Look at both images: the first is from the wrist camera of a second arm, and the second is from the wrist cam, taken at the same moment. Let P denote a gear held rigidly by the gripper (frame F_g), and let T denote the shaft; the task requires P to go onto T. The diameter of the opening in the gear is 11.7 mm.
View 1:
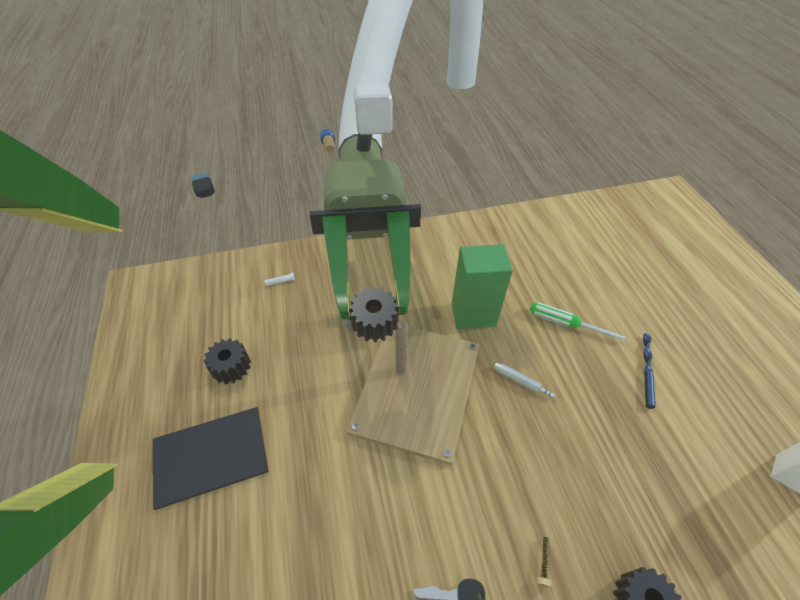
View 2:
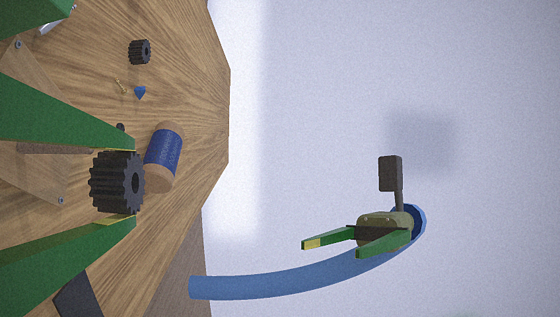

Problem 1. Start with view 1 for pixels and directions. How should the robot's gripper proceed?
Swing the gear's tail end 4° to the far side, pivoting on its leading end. Move the gear 19.9 mm right and 2.1 mm to the far side. Then guide it straight on.
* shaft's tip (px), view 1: (401, 324)
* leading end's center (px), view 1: (374, 321)
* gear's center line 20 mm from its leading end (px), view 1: (373, 306)
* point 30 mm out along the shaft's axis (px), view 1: (401, 300)
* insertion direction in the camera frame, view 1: [0.00, 0.62, 0.79]
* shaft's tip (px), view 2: (91, 146)
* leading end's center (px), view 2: (103, 181)
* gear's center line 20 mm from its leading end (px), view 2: (133, 183)
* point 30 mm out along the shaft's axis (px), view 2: (135, 146)
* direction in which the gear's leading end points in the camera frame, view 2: [-0.99, -0.01, -0.17]
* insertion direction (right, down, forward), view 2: [-0.99, -0.01, -0.11]
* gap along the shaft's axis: 7.9 mm
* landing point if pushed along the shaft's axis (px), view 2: (92, 181)
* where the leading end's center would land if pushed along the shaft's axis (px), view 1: (375, 328)
